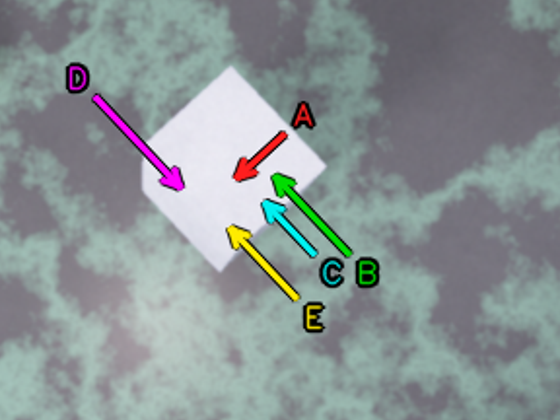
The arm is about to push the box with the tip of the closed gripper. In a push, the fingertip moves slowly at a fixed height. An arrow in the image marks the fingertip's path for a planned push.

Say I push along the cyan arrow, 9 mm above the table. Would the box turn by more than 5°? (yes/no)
yes
